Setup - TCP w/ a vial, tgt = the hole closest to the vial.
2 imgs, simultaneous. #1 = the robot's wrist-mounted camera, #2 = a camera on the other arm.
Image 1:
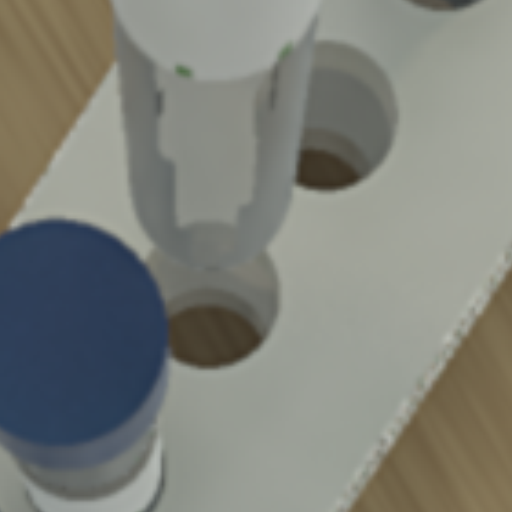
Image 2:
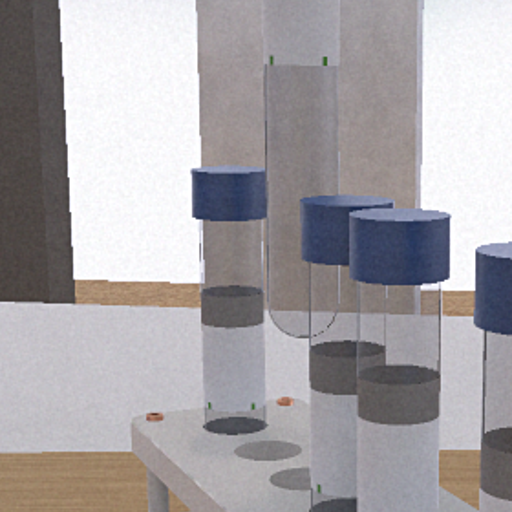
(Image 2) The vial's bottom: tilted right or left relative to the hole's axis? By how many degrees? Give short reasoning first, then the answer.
Bottom at (303, 337)
50 mm back along its center line: (301, 80)
If it were straight, that would be at (300, 80)
The difference has a component of 0.6 px right
At about 5.27 px/mm, that's 0.6 / 5.27 = 0.1 mm
Its tail end leans asin(0.1 / 50) = 0° that way
=> 0 degrees
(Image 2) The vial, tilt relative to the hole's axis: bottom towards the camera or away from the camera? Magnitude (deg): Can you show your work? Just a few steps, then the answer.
If it were straight, the vial would be seen about 78° from end-on
It's seen about 77° from end-on
Its tail end leans 78 - 77 = 1° towards the camera, so its bottom points away from the camera
=> Away, 1 degree
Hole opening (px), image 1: (208, 295)
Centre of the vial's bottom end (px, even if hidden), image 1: (210, 207)
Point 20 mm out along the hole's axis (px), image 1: (210, 240)
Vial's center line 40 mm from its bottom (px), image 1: (214, 40)
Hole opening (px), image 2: (305, 478)
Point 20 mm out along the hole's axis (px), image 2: (304, 384)
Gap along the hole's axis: 29.8 mm
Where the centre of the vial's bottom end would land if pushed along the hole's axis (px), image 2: (304, 478)
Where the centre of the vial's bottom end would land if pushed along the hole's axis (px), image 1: (208, 293)
